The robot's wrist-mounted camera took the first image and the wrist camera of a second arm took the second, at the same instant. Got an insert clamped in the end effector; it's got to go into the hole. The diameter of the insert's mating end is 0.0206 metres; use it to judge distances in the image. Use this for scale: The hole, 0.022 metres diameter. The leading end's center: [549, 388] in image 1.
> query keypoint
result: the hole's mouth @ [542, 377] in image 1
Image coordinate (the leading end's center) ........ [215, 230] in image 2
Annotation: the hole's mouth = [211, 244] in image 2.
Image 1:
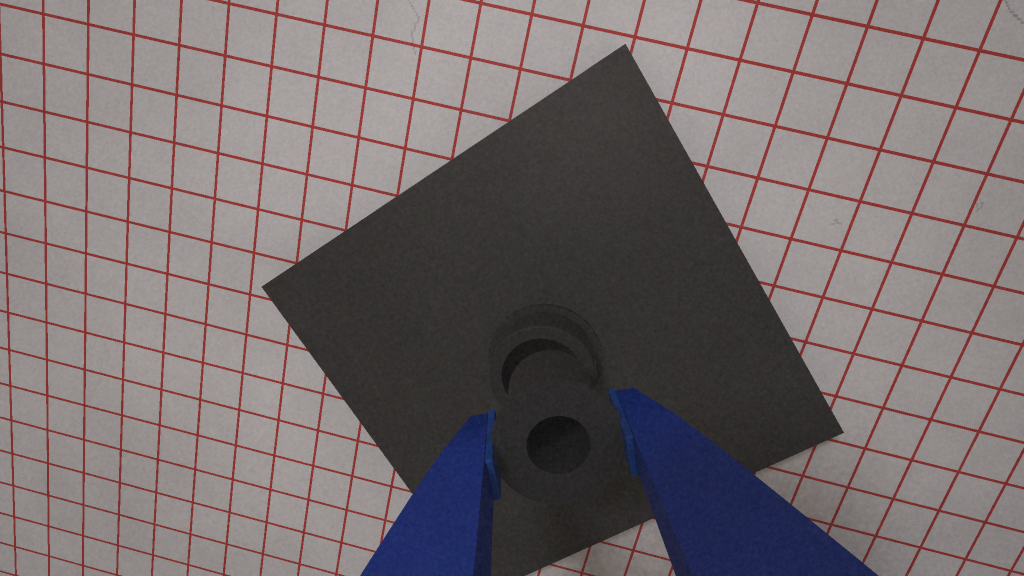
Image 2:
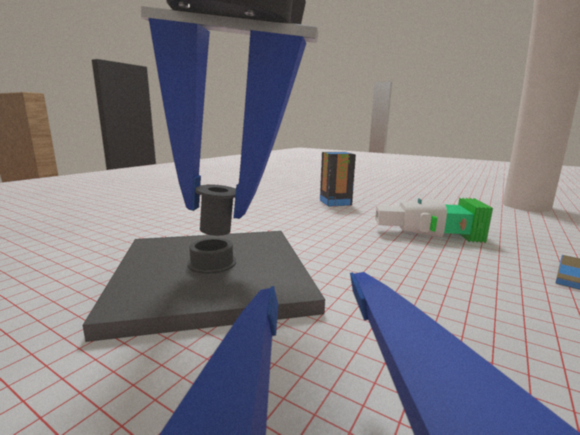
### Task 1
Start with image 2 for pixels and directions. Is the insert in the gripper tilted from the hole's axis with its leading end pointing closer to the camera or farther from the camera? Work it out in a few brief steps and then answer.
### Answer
If it were straight, the insert would be seen about 72° from end-on
It's seen about 69° from end-on
Its back end leans 72 - 69 = 3° closer to the camera, so its leading end points farther from the camera
So: Farther

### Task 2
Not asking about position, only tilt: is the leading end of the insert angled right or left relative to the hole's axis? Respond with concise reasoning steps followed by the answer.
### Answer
Leading end at [215, 230]
20 mm back along its center line: [217, 201]
If it were straight, that would be at [213, 201]
The difference has a component of 3.4 px right
At about 1.57 px/mm, that's 3.4 / 1.57 = 2.2 mm
Its back end leans asin(2.2 / 20) = 6° that way, so its leading end points left
So: Left

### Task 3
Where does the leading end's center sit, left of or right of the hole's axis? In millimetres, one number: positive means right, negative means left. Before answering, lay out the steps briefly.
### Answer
Leading end at [215, 230], hole at [211, 244]
Gap along the axis ≈ 10.4 mm
Pushed straight in, it lands at [215, 244]
Its miss has a component of 4.7 px right
Scale that way ≈ 1.51 px/mm
Offset = 4.7 / 1.51 = 3.1 mm
So: 3.1
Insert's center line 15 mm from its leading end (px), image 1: [554, 416]
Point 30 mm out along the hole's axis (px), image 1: [532, 432]
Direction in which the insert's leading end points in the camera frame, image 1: [0.00, -0.26, 0.97]
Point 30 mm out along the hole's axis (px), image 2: [209, 201]
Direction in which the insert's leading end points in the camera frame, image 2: [-0.14, 0.94, 0.30]
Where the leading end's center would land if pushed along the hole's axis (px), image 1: [552, 371]

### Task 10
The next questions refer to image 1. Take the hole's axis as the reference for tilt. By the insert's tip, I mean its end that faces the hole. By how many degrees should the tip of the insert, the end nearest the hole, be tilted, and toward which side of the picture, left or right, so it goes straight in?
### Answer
7° to the right

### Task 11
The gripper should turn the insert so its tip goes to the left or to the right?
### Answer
So the tip goes to the right.
